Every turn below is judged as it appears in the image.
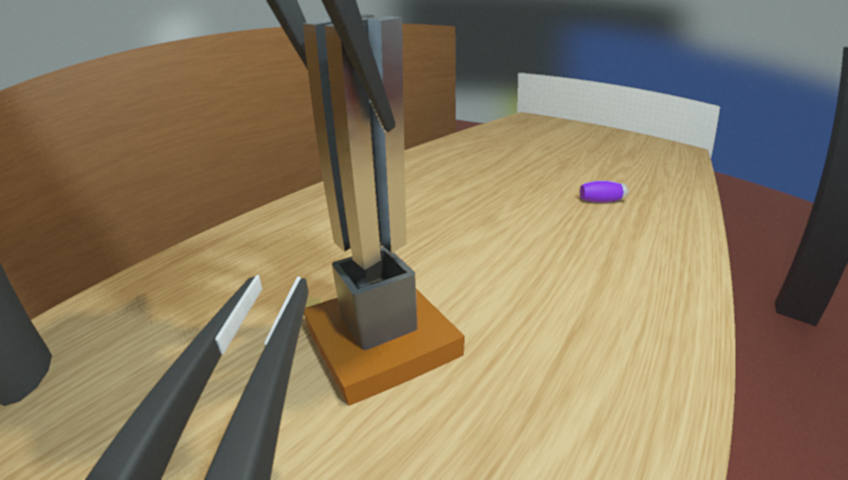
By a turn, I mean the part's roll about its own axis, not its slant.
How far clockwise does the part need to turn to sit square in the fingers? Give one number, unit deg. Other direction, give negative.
0
